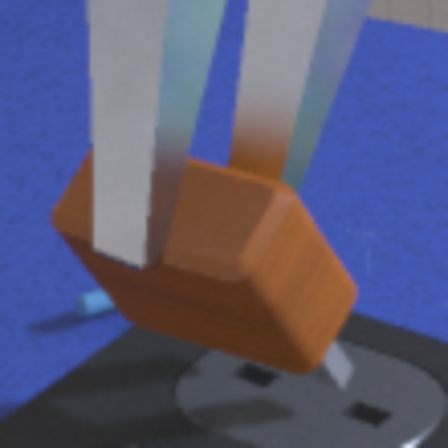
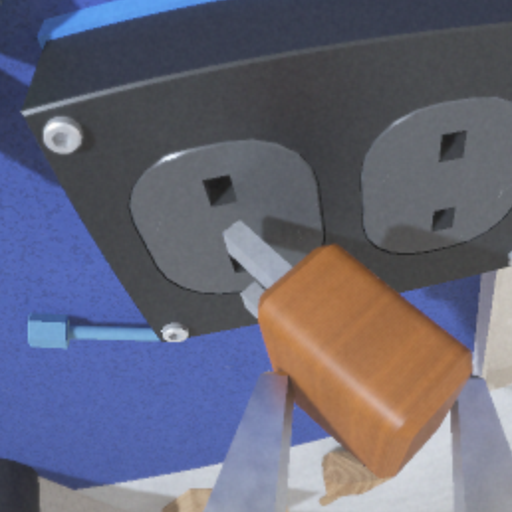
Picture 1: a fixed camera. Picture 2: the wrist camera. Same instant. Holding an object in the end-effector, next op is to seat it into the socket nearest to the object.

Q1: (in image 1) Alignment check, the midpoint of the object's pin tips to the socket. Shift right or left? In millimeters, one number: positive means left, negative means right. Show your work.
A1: Leading end at (279, 358), socket at (310, 394)
Gap along the axis ≈ 4.6 mm
Pushed straight in, it lands at (279, 383)
Its miss has a component of 31.3 px left
Scale that way ≈ 6.04 px/mm
Offset = 31.3 / 6.04 = 5.2 mm
Answer: -5.2

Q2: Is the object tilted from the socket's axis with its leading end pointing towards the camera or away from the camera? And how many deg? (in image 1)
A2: 26 degrees away

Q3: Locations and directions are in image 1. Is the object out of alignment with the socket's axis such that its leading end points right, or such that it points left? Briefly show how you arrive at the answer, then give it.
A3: Leading end at (279, 358)
30 mm back along its center line: (209, 261)
If it were straight, that would be at (279, 196)
The difference has a component of 68.8 px left
At about 6.25 px/mm, that's 68.8 / 6.25 = 11.0 mm
Its rear end leans asin(11.0 / 30) = 22° that way, so its leading end points right
Answer: Right

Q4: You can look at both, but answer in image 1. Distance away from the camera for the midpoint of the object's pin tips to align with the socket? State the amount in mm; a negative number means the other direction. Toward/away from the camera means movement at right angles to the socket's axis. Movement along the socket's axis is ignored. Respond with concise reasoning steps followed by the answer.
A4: Image 1: leading end at (279, 358), socket at (310, 394)
Image 2: leading end at (241, 266), socket at (232, 229)
Let g be the gap along the axis, d the offset away from image 1's camera, and s the offset to the right in image 1
s ≈ -5.2 mm
In image 1 it looks 5.7 mm out along the axis: 0.85 g + 0.52 d = 5.7
In image 2 it looks 0.8 mm across the axis (right is positive): -0.76 d - 0.66 s = 0.8
Solving: g = 4.6 mm, d = 3.5 mm
Answer: -3.5
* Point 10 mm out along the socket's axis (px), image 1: (310, 340)
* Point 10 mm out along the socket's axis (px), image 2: (237, 271)
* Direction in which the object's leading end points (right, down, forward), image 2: [-0.75, -0.56, 0.35]
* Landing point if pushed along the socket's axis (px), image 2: (238, 248)
